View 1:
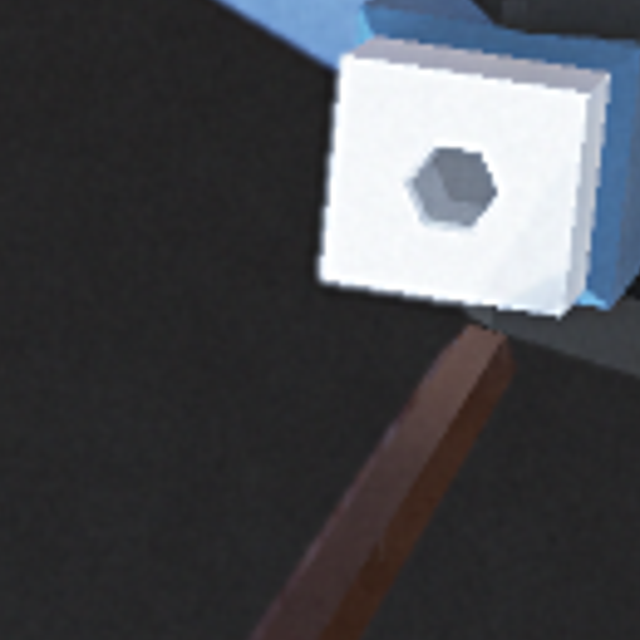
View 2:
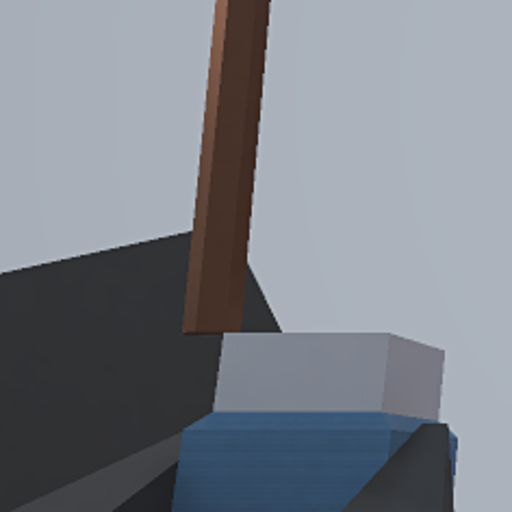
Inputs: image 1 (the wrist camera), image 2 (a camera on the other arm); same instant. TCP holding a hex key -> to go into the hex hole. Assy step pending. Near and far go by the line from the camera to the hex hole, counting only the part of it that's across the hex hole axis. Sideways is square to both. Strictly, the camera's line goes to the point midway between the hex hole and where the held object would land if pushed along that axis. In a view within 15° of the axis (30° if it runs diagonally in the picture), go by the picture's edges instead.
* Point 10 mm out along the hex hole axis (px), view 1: [408, 227]
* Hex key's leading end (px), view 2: [211, 335]
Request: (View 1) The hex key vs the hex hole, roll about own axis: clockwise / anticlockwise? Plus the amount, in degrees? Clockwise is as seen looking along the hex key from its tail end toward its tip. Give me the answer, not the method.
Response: 7° clockwise
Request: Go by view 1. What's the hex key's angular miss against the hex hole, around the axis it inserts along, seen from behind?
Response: 7 degrees clockwise
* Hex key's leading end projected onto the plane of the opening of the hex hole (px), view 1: [481, 357]
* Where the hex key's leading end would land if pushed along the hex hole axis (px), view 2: [210, 338]
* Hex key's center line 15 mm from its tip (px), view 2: [227, 167]
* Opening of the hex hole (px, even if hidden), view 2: [341, 342]
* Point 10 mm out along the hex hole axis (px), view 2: [353, 232]
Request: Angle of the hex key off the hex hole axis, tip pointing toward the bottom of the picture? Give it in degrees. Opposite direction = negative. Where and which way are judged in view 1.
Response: -1
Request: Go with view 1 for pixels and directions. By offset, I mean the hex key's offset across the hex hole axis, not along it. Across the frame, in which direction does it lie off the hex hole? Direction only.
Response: right
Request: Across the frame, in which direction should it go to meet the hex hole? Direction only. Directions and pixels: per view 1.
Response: left
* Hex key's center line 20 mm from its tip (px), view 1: [409, 472]
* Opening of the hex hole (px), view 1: [453, 187]
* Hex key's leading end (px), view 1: [480, 358]
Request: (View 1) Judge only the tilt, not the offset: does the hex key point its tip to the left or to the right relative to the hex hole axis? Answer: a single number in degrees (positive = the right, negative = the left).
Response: -3
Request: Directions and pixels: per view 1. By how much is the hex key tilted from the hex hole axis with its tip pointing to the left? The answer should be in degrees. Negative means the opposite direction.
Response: 3
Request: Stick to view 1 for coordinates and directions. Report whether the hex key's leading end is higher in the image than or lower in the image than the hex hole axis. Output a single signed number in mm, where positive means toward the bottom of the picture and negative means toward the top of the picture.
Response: 11
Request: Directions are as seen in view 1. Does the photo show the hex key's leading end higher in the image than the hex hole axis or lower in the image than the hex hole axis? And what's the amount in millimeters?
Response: 11 mm lower
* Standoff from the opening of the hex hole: 0 mm
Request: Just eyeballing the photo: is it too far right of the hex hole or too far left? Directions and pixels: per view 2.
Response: It's too far left.
